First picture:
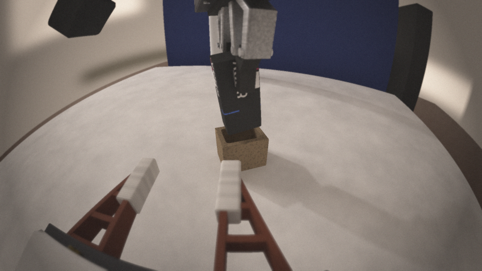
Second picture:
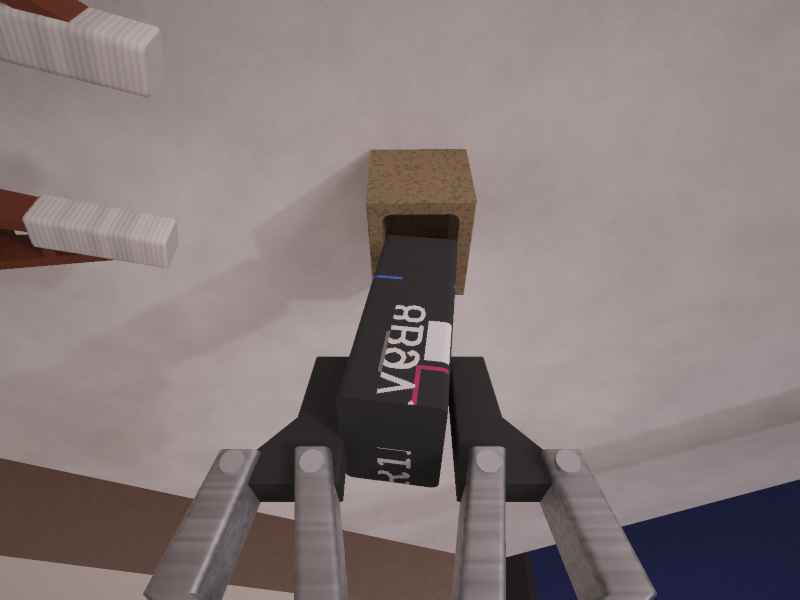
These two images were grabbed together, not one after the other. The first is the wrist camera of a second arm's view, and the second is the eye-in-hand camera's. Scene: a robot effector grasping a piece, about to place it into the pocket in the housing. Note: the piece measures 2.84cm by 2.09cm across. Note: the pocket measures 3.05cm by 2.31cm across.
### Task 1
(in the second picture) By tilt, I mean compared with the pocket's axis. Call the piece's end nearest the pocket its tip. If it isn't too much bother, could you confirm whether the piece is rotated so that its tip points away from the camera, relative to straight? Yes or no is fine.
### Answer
Yes
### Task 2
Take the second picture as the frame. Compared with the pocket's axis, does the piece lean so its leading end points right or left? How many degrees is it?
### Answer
Right, 7°
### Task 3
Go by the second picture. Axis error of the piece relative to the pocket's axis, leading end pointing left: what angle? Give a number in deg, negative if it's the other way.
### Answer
-7
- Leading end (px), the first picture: (241, 123)
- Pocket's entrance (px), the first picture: (240, 132)
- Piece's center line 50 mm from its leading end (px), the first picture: (234, 65)
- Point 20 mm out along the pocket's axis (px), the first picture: (240, 112)
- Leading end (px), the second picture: (419, 277)
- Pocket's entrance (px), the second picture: (419, 253)
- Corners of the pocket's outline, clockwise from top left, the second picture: (381, 214), (460, 214), (452, 287), (385, 287)
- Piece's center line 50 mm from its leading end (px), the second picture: (396, 413)
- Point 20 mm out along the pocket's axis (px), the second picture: (421, 300)
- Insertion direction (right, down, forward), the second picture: [0.00, -0.73, 0.68]
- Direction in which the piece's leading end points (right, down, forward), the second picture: [0.13, -0.63, 0.77]
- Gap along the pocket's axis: 9.9 mm
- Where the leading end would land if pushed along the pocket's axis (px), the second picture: (418, 255)
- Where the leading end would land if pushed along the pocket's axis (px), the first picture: (241, 133)
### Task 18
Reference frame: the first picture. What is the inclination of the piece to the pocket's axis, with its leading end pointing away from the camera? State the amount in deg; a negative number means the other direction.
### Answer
10
